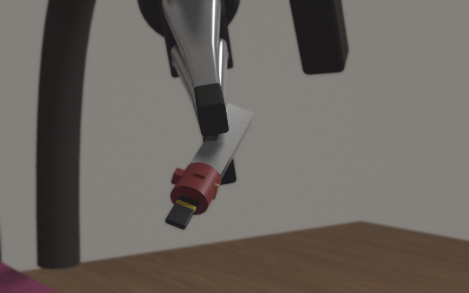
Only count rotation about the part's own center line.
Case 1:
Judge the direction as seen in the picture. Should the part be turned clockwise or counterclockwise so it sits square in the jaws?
counterclockwise
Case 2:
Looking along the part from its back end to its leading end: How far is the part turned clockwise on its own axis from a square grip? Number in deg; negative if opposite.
-23
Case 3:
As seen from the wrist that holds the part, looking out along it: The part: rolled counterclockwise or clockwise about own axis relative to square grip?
counterclockwise
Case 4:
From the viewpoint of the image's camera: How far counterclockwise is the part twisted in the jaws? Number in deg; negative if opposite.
-23
